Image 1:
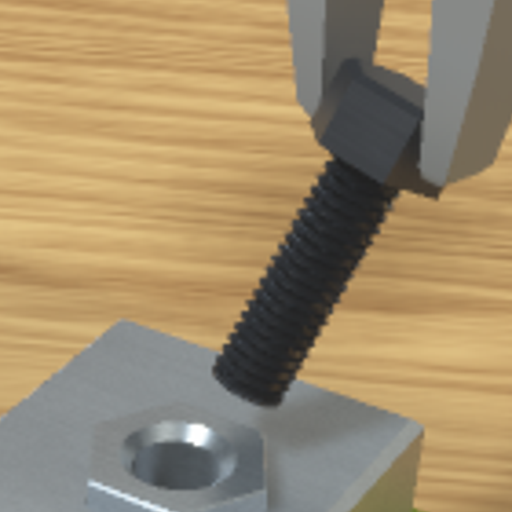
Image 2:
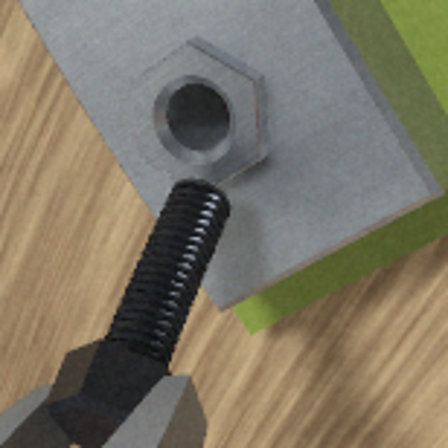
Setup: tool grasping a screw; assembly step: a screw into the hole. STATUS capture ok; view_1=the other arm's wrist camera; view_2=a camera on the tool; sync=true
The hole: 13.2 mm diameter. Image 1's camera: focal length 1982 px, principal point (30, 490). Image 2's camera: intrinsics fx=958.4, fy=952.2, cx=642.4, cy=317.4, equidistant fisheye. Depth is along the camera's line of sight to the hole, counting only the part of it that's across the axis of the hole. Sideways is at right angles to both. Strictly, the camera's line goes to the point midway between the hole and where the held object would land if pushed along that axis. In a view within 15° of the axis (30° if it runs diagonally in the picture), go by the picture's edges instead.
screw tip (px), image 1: (244, 387)
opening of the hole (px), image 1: (177, 455)
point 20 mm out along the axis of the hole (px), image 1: (185, 339)
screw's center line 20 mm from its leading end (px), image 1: (310, 271)
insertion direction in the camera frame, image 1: [-0.01, 0.81, 0.59]
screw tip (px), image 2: (202, 199)
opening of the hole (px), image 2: (193, 120)
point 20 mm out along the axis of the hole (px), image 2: (146, 156)
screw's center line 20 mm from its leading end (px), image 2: (163, 286)
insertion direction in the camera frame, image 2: [-0.02, -0.47, 0.88]
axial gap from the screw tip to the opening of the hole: 6 mm
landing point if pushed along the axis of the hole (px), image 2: (215, 186)
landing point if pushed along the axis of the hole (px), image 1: (241, 423)

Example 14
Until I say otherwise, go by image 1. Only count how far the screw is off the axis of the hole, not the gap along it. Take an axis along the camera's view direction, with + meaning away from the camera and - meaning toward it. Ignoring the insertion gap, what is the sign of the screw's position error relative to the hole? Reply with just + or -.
+

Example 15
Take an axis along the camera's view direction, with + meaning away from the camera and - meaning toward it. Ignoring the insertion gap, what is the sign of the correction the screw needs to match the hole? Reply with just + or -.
-

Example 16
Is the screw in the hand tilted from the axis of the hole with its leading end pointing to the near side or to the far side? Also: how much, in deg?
12° to the near side

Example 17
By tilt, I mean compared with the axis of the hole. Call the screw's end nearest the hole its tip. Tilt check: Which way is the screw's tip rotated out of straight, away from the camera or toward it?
The tip is rotated 12° toward the camera.

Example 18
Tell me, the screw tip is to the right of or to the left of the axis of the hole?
right

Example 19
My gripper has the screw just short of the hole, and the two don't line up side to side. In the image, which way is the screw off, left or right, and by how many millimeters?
Right, 9 mm

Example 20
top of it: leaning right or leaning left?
right

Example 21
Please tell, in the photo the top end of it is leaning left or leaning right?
right

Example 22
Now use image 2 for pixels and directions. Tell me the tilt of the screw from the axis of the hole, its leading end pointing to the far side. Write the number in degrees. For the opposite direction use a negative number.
-19

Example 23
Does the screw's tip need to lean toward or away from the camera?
It needs to lean away from the camera.
